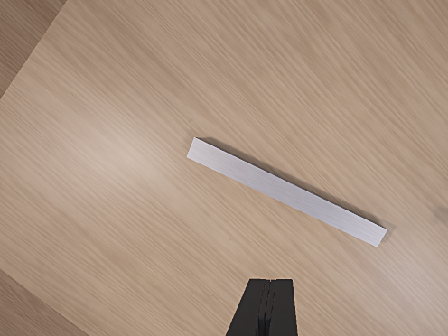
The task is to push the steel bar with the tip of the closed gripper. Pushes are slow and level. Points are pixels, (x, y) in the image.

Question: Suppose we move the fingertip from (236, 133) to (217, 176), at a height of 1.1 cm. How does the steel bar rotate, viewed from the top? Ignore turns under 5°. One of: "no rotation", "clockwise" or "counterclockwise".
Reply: counterclockwise

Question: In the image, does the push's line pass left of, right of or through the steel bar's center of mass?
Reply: Left of it

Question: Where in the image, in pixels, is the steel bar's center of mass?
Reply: (289, 193)

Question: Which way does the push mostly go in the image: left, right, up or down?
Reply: down
